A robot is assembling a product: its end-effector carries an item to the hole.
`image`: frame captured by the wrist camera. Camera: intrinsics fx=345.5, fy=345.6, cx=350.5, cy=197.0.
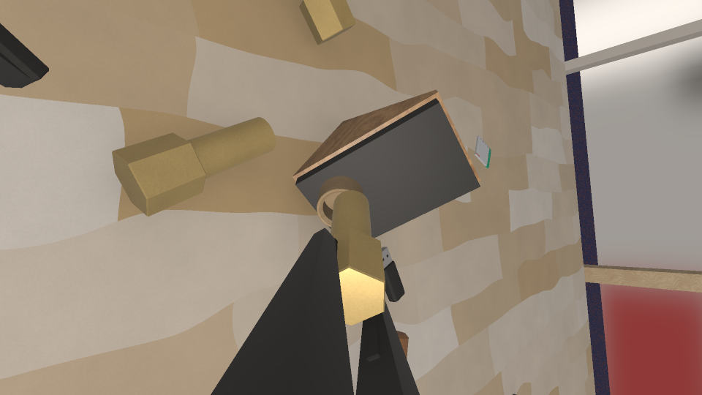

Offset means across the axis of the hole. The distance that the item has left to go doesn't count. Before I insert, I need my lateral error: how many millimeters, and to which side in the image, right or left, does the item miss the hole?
5.9 mm, right
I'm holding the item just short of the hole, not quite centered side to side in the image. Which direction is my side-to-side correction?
Leftward.
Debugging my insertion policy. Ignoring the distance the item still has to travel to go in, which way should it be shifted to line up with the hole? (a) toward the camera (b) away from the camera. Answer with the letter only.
b
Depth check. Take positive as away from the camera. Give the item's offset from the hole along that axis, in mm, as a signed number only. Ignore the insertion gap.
-6.2
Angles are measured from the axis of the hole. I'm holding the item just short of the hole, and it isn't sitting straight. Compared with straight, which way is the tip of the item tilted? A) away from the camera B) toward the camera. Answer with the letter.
A
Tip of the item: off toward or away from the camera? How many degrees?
Away, 2.5°
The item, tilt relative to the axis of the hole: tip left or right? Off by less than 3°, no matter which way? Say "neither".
neither
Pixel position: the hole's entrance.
[340, 209]
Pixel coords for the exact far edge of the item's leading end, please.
[350, 221]
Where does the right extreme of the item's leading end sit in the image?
[369, 206]
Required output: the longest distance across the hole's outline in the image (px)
36 px
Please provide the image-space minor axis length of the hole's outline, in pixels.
30 px
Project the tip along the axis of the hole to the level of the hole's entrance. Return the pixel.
[351, 200]
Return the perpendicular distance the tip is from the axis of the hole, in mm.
8.5 mm
